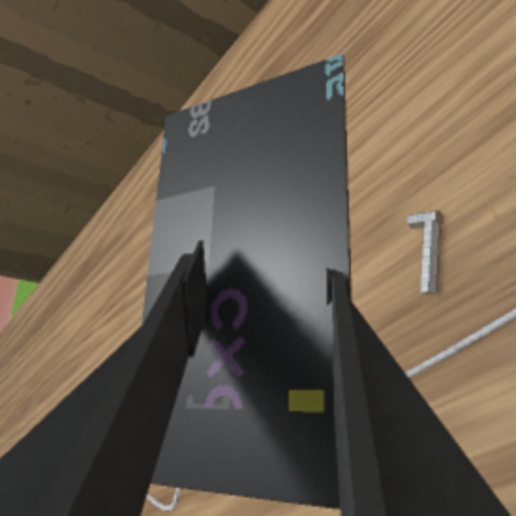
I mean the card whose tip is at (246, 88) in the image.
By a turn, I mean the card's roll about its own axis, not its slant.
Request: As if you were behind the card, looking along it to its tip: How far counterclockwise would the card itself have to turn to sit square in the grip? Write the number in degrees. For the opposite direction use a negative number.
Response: -31.7
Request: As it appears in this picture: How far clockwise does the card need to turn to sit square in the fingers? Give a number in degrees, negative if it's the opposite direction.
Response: +31.7
